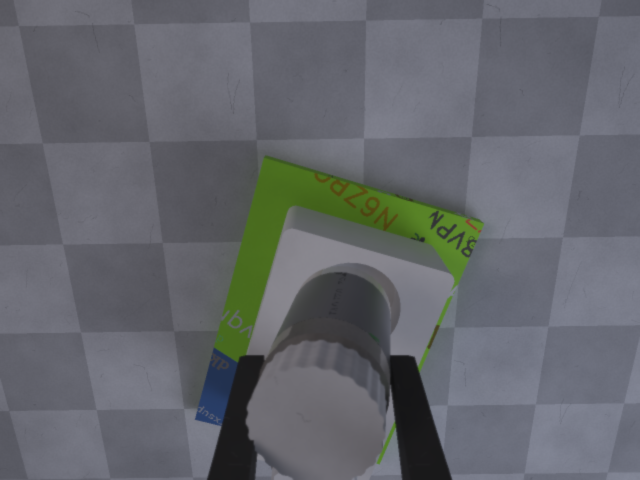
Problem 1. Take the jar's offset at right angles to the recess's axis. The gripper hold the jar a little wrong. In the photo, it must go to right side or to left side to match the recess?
Right side

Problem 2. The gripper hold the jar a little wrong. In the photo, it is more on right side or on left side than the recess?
Left side

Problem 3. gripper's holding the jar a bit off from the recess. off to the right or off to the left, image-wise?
to the left

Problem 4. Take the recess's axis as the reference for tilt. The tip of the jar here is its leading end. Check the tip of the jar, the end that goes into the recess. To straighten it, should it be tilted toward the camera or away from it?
Toward the camera

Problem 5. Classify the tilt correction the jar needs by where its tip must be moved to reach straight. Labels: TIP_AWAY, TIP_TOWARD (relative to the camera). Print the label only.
TIP_TOWARD

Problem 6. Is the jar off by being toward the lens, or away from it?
Toward the lens, 15.4 mm.

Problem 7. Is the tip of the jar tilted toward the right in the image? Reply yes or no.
yes

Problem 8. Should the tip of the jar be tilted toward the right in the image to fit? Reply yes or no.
no

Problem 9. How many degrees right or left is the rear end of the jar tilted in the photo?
8° left.
